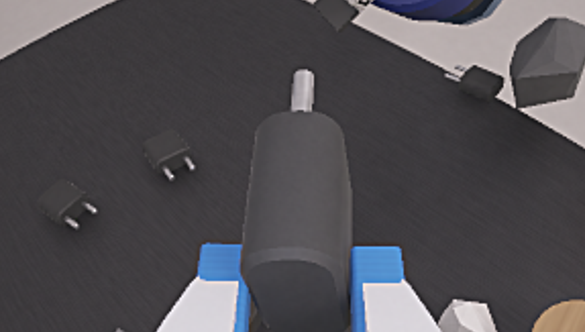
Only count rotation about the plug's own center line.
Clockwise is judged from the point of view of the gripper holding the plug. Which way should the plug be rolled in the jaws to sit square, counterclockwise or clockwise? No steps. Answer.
Clockwise
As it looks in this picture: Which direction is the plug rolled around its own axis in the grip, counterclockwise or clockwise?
Counterclockwise
